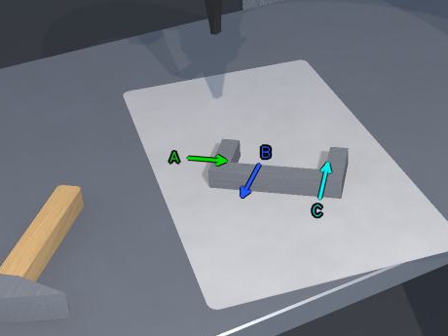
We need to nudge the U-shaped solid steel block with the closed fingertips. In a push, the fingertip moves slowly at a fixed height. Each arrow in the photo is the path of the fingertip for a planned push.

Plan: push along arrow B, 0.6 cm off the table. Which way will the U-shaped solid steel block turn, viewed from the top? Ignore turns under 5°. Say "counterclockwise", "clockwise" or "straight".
counterclockwise
